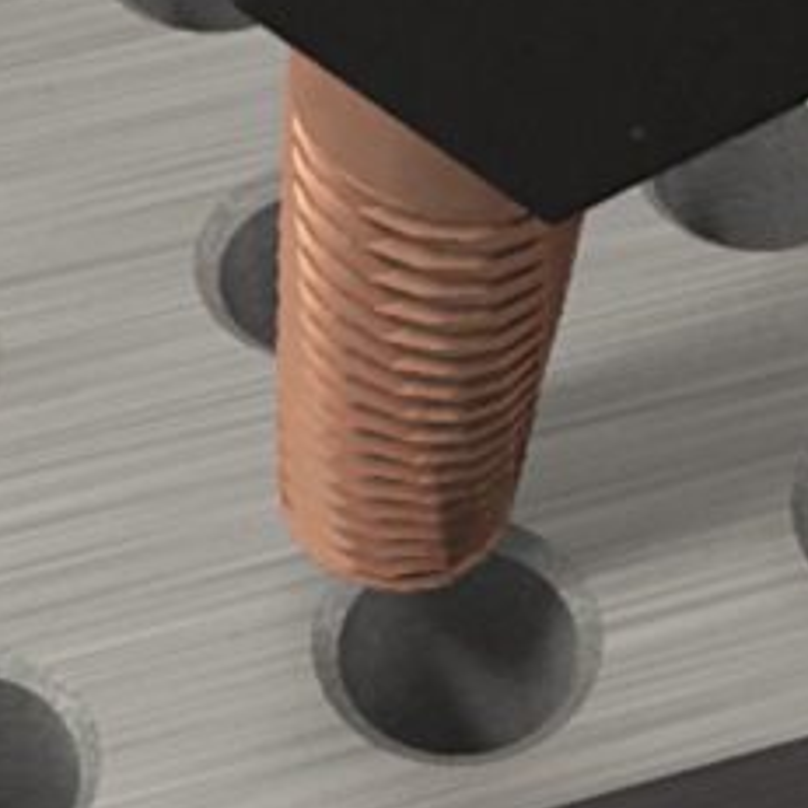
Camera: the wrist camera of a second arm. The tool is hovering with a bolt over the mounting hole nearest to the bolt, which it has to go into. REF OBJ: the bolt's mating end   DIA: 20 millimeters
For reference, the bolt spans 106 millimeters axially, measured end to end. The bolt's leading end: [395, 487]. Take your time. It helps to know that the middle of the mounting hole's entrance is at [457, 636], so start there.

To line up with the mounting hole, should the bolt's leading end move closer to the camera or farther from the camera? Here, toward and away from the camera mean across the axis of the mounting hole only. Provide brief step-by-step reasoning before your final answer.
Tip at [395, 487], mounting hole at [457, 636]
Gap along the axis ≈ 8.6 mm
Pushed straight in, it lands at [399, 544]
Its miss has a component of 95.3 px farther from the camera
Scale that way ≈ 10.12 px/mm
Offset = 95.3 / 10.12 = 9.4 mm
Answer: Closer
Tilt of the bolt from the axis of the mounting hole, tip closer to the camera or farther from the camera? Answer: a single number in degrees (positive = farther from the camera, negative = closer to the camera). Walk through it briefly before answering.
Tip at [395, 487]
30 mm back along its center line: [421, 291]
If it were straight, that would be at [375, 244]
The difference has a component of 45.4 px closer to the camera
At about 11.12 px/mm, that's 45.4 / 11.12 = 4.1 mm
Its rear end leans asin(4.1 / 30) = 8° that way, so its tip points farther from the camera
Answer: 8
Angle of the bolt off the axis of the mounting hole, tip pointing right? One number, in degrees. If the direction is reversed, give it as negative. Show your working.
Tip at [395, 487]
30 mm back along its center line: [421, 291]
If it were straight, that would be at [375, 244]
The difference has a component of 42.7 px right
At about 14.34 px/mm, that's 42.7 / 14.34 = 3.0 mm
Its rear end leans asin(3.0 / 30) = 6° that way, so its tip points left
Answer: -6
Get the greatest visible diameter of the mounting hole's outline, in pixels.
244
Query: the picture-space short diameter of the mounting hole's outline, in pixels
209
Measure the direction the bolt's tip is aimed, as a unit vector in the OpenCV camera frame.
[-0.12, 0.39, 0.91]
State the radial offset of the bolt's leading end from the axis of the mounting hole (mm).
10.4
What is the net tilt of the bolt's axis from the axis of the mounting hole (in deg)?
10
